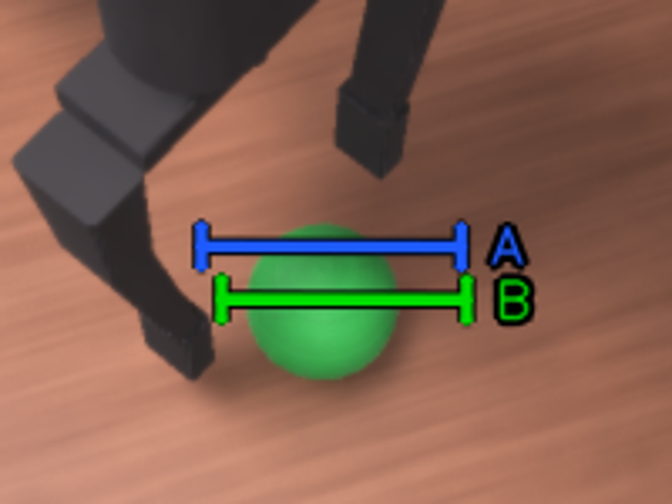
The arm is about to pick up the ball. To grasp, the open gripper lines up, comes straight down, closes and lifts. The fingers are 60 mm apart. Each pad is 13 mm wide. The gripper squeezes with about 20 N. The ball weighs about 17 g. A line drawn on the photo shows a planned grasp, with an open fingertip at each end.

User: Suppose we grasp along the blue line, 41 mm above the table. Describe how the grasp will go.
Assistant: The fingers miss it, and close on air.
